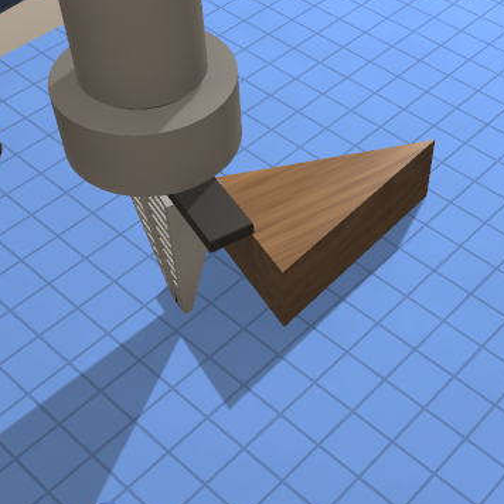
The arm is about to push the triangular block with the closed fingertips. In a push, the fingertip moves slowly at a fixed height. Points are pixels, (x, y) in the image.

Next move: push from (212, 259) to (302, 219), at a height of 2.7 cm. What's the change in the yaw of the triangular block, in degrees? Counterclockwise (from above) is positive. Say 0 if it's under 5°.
0
